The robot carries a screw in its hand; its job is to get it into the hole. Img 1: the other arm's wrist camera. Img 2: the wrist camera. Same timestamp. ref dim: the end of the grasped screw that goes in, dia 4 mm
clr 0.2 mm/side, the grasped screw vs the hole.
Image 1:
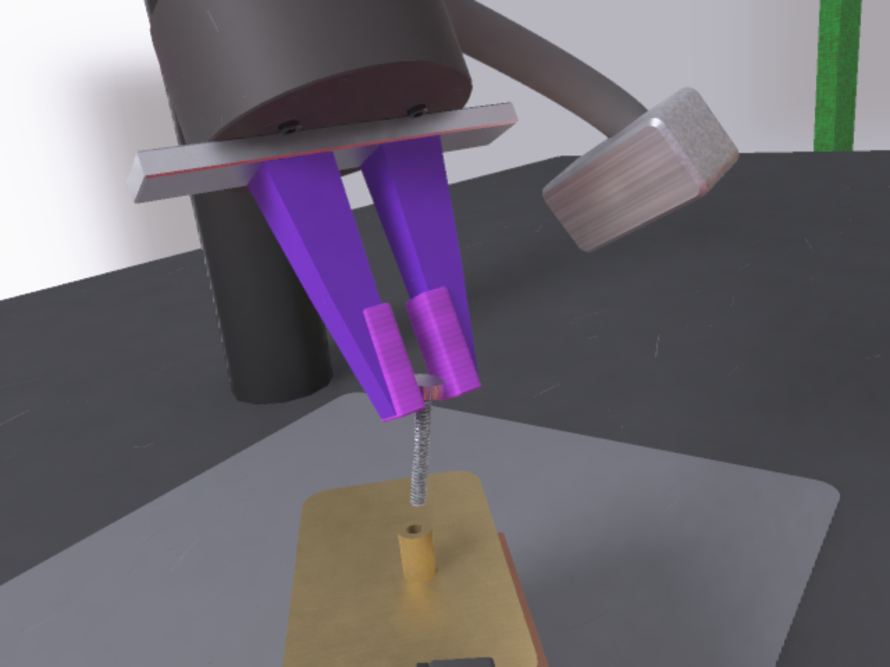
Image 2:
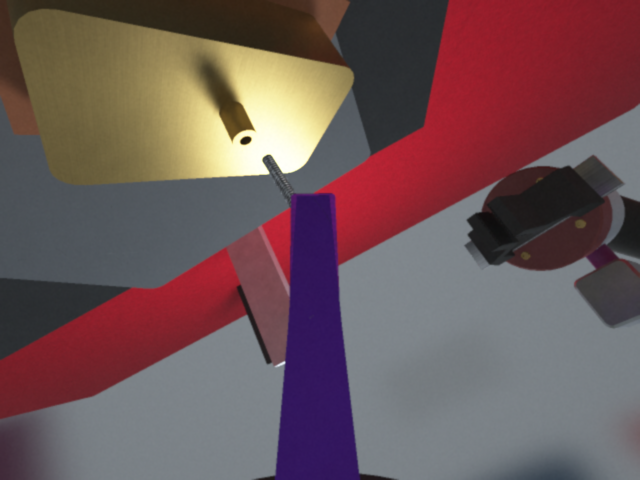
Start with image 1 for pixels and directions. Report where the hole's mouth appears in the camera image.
(414, 529)

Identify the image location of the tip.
(417, 503)

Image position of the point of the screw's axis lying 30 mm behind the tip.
(424, 389)

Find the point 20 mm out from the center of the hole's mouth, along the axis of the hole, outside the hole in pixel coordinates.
(405, 459)

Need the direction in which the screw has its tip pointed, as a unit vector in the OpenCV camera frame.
[-0.06, 0.97, 0.25]

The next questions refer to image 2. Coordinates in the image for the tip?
(267, 158)

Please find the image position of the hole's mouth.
(245, 140)

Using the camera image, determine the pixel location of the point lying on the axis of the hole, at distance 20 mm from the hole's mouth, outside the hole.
(269, 189)

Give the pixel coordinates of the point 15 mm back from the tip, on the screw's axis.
(286, 190)

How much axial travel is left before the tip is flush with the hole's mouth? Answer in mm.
9 mm

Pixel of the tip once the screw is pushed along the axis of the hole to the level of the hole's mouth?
(256, 137)

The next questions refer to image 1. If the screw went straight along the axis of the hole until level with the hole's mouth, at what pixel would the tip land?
(422, 535)

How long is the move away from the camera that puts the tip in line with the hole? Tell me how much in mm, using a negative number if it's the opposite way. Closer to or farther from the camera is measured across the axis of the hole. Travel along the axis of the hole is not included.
3

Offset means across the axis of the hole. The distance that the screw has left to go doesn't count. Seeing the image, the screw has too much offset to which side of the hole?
The right

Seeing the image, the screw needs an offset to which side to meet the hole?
The left

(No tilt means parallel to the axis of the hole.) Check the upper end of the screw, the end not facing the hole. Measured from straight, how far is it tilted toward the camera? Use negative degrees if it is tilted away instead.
-2.7°

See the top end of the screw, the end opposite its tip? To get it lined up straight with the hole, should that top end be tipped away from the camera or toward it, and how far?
Toward the camera, 2.7 degrees.

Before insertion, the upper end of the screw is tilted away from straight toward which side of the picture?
Right
